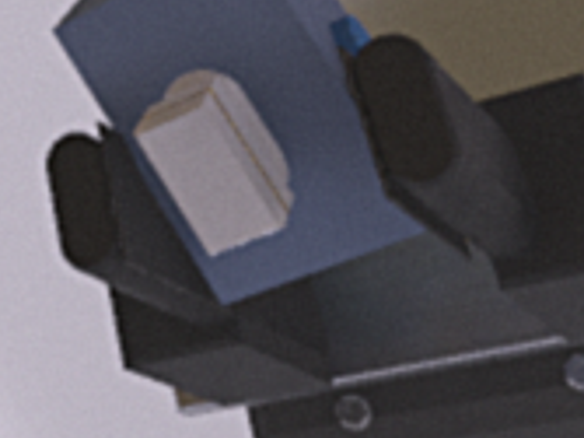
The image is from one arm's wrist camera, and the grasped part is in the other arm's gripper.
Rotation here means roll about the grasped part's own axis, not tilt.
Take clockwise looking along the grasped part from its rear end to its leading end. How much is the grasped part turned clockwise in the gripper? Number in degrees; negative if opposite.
7
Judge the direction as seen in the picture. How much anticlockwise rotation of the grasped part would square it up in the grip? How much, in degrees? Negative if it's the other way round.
-7
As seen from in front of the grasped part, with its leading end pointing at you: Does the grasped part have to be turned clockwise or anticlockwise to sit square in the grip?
clockwise
